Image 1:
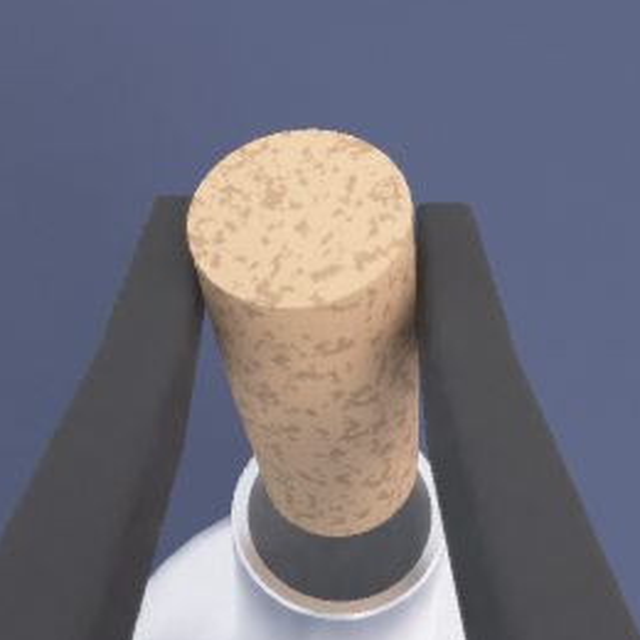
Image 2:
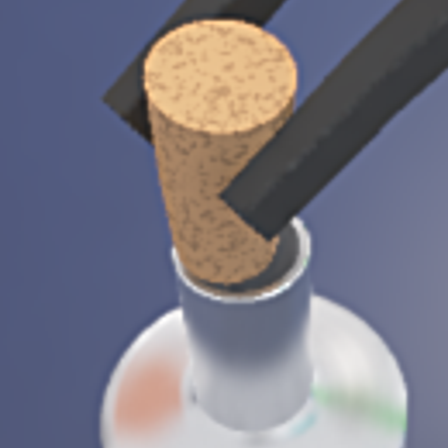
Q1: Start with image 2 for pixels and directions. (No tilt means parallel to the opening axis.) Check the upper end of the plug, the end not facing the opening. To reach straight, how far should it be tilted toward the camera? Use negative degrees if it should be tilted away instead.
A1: -6.1°
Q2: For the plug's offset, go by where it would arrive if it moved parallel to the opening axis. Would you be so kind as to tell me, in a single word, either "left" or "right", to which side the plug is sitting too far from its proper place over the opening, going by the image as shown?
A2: left
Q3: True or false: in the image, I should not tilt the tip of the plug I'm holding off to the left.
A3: True
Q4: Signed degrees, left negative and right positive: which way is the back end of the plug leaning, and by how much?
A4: +2.6°
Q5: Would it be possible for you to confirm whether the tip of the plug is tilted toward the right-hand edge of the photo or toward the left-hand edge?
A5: It is tilted toward the left-hand edge.
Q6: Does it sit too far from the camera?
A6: No.
